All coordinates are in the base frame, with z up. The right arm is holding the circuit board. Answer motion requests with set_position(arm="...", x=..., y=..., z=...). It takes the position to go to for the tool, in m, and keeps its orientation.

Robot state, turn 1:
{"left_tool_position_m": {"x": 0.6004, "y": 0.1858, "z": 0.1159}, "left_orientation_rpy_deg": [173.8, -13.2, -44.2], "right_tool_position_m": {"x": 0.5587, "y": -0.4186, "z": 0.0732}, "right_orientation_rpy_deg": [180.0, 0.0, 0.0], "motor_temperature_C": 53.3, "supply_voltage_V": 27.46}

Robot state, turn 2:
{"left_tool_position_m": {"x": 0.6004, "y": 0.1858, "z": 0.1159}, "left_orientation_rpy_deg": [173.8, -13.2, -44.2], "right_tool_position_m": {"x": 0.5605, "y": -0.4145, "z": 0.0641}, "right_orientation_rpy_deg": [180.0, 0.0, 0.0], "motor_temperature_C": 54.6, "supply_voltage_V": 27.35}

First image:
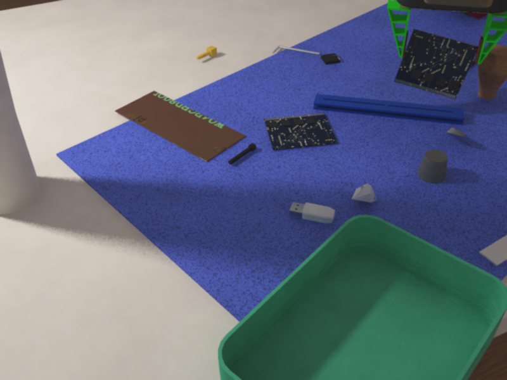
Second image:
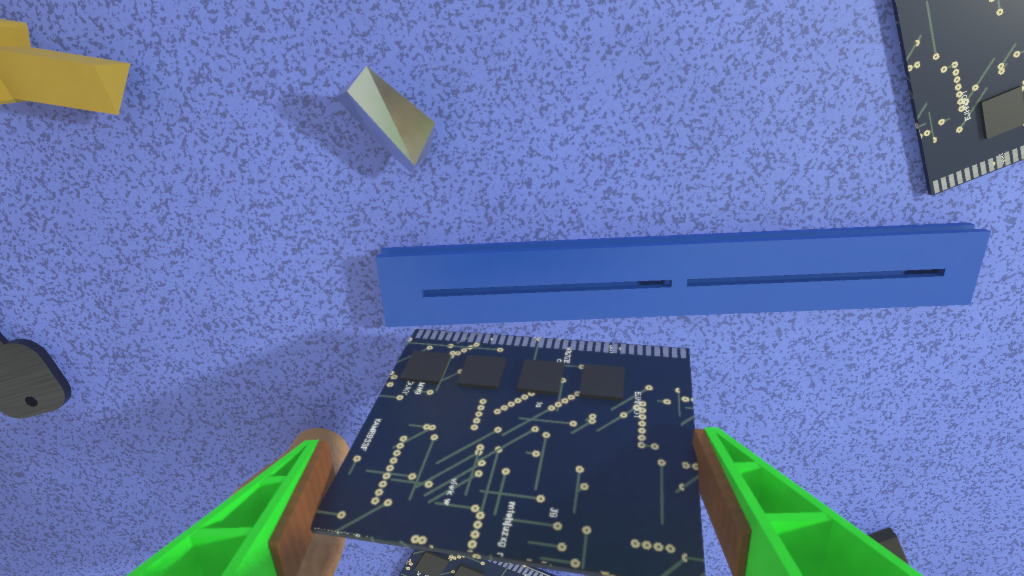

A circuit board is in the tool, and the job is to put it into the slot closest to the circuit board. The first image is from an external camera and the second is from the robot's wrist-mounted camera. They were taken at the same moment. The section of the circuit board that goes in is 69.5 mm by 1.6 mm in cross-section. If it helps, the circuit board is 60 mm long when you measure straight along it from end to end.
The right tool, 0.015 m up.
set_position(arm="right", x=0.5605, y=-0.4145, z=0.0791)
